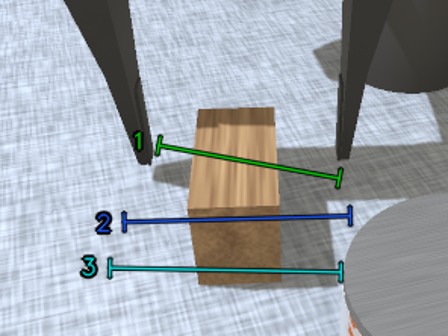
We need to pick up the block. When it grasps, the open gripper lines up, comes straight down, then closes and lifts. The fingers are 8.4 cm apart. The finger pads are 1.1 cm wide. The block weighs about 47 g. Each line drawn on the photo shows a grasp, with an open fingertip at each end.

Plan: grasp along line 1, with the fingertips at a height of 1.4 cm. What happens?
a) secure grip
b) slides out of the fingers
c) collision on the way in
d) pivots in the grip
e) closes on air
a
